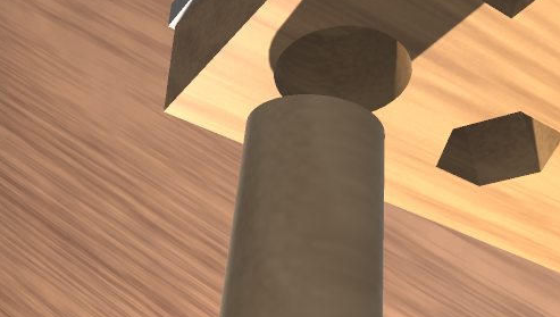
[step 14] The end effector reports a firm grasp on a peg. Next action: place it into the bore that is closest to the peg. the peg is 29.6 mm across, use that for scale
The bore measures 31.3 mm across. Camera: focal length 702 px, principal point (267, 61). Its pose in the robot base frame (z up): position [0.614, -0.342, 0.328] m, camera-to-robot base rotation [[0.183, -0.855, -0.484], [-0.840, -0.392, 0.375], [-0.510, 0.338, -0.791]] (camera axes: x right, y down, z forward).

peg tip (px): (314, 131)
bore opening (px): (342, 75)
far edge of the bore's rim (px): (344, 117)
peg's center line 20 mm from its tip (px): (308, 220)
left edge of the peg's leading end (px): (246, 129)
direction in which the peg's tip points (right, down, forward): [0.11, -0.82, 0.57]
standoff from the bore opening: 0.015 m
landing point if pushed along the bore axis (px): (311, 78)
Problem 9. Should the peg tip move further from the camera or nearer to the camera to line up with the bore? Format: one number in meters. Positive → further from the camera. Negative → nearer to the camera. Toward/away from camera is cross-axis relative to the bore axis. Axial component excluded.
0.000
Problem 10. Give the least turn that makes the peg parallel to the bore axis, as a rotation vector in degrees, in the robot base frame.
[4, 7, 6]
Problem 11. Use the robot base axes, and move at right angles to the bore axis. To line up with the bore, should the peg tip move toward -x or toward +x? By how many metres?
0.002 m +x
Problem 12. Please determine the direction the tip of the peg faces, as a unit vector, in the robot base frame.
[0.44, 0.44, -0.78]
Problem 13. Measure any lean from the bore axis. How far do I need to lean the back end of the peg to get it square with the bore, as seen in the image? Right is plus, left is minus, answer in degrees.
6.6°
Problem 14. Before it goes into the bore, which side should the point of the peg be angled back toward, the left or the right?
It should be angled back toward the left.
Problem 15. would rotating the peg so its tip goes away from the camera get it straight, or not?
yes
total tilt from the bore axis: 9.9°
